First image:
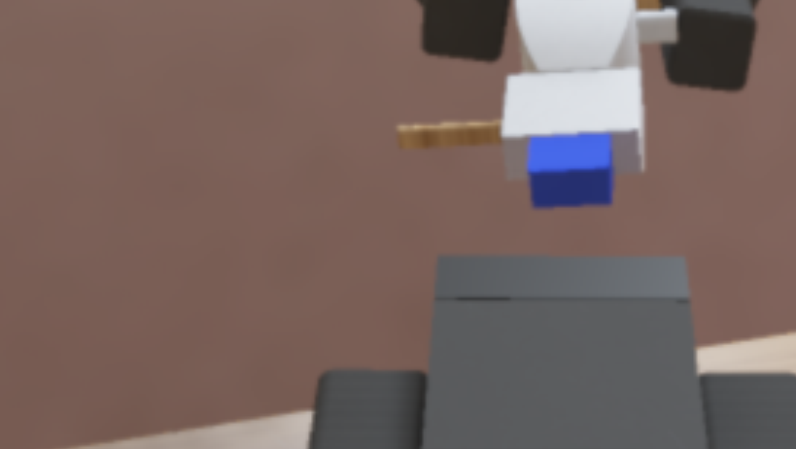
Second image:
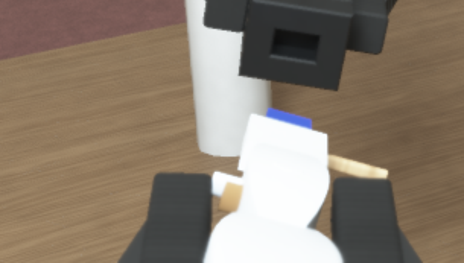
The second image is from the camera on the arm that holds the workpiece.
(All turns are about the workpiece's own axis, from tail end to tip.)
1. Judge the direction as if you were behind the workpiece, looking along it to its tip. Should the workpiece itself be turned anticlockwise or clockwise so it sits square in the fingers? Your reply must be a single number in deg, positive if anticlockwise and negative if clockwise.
14
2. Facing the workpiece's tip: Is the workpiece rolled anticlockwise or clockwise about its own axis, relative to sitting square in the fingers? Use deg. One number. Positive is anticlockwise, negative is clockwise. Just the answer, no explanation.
14
